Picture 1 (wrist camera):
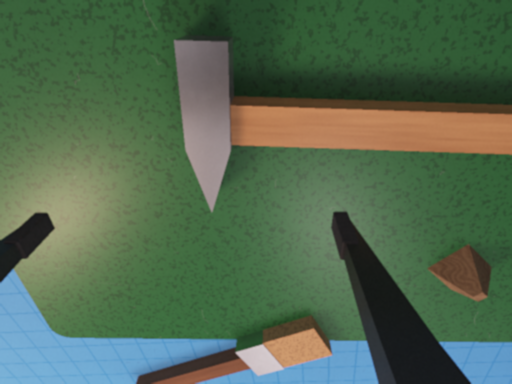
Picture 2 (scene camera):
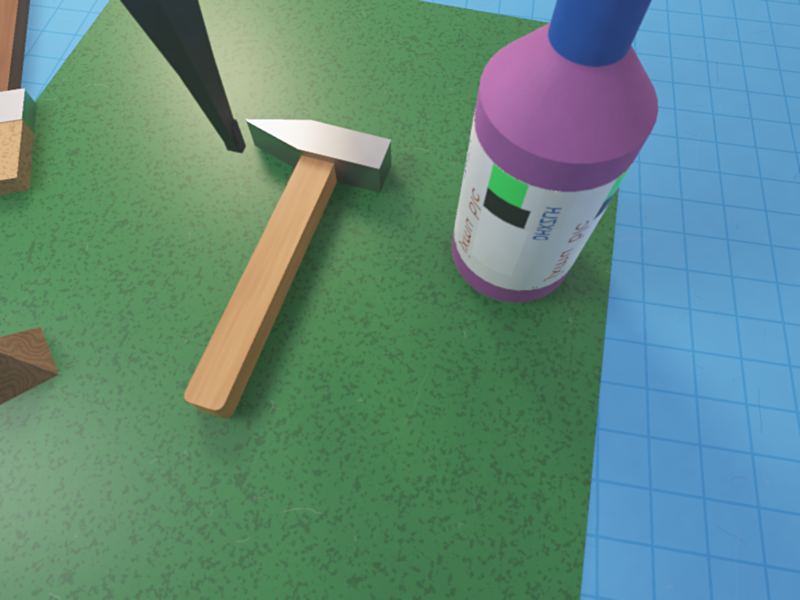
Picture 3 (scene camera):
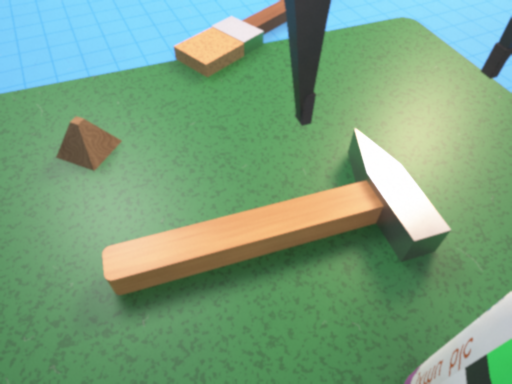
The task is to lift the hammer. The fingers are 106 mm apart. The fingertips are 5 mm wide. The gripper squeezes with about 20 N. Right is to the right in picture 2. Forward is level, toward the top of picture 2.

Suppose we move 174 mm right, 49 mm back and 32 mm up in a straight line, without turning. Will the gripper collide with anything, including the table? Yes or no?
Yes
